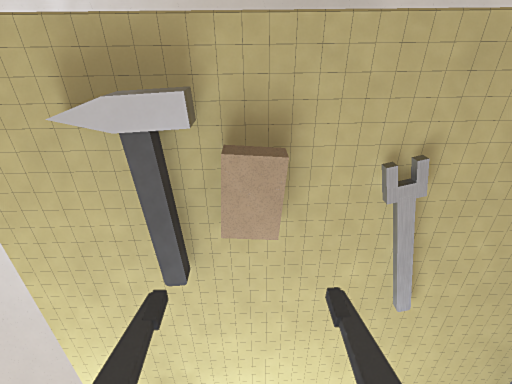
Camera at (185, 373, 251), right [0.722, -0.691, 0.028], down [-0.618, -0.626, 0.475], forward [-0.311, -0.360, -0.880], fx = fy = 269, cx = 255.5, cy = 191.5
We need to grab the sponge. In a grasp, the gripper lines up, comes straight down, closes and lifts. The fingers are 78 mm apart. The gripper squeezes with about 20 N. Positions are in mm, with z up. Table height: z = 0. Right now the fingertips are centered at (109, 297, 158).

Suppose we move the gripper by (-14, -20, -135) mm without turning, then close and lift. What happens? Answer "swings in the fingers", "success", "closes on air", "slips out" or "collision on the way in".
success
